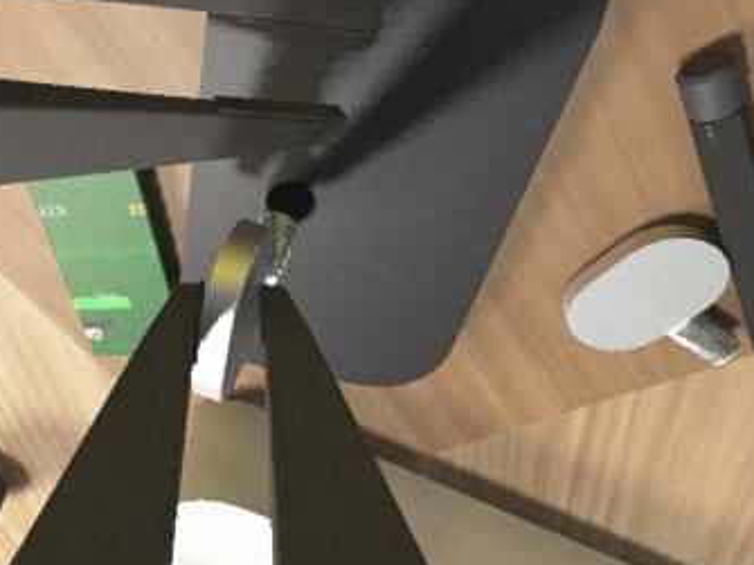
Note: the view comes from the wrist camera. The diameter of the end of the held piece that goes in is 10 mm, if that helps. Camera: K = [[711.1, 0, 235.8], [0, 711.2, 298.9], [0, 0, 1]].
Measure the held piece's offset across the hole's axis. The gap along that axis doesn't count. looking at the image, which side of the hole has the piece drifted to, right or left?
left
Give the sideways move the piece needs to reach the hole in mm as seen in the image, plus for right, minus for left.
+2.1 mm
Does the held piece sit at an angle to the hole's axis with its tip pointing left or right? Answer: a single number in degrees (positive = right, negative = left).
11
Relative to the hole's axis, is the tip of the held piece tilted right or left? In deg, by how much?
Right, 11 deg
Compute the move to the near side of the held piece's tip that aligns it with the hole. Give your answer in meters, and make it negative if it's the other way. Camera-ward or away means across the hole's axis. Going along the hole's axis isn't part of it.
0.0034
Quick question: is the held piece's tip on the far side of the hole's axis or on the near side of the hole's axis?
Far side
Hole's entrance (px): x=290, y=203
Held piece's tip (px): x=277, y=228
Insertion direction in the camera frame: [0.14, -0.64, 0.76]
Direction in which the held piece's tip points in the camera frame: [0.32, -0.61, 0.73]
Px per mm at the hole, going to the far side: 3.6
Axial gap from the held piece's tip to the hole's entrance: 0.0065 m
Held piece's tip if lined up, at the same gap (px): x=288, y=218
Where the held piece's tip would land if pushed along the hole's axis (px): x=280, y=213
